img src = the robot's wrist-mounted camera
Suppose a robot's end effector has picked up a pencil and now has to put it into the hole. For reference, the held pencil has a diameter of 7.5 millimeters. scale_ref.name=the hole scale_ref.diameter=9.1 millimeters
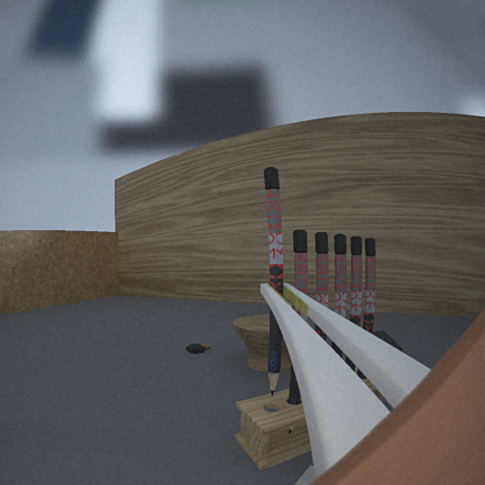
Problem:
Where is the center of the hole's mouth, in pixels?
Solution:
(271, 407)
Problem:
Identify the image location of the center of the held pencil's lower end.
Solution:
(272, 395)
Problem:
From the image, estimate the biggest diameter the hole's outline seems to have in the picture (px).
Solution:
16
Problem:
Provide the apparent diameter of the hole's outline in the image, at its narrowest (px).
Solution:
8
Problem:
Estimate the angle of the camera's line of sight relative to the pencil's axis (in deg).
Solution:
62
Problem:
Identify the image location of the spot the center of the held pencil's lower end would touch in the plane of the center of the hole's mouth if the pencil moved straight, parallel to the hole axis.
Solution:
(271, 407)
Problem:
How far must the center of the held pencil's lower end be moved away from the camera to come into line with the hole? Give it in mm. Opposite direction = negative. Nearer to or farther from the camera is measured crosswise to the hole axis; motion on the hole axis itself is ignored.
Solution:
-0.8
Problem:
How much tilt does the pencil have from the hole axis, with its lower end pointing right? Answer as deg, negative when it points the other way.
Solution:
0
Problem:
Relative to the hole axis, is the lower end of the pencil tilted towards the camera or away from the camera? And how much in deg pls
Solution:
0°
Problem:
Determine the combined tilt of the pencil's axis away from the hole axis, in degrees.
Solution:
0
